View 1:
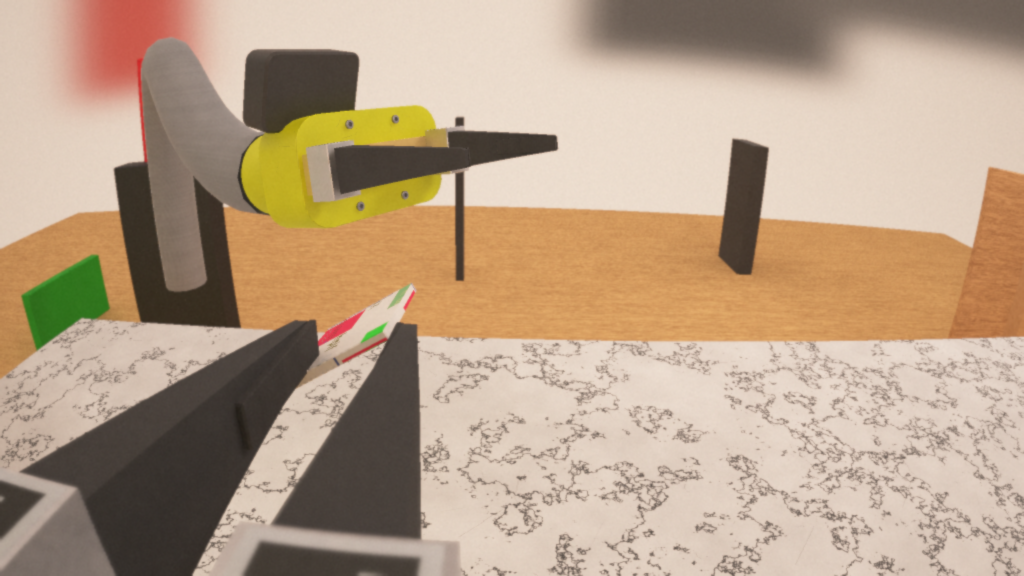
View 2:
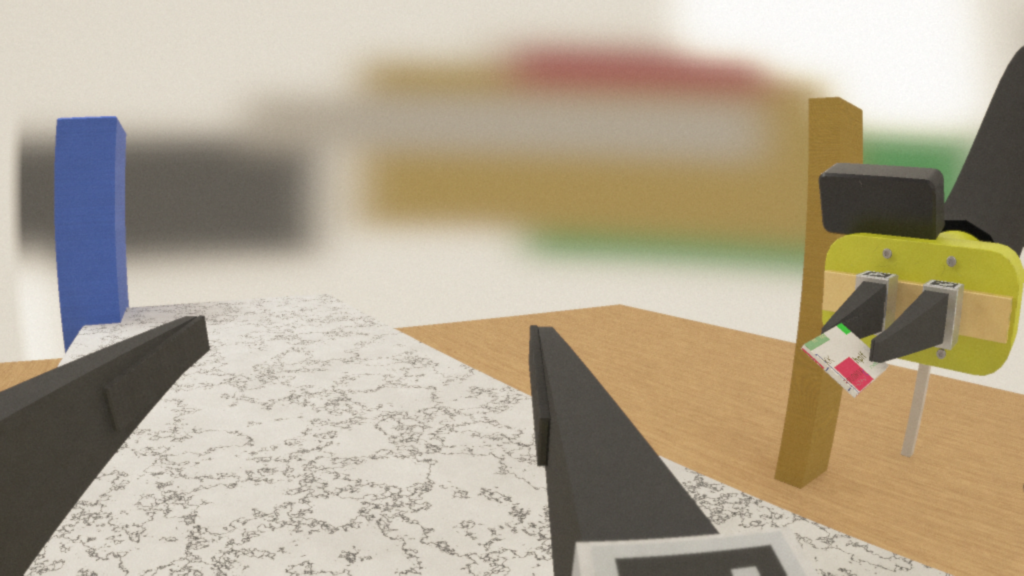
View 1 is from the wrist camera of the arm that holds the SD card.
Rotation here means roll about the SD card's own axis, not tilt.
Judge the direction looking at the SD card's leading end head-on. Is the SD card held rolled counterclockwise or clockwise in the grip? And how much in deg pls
clockwise, 30 degrees
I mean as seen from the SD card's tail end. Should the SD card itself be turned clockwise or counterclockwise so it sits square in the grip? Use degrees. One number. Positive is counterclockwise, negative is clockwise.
-30
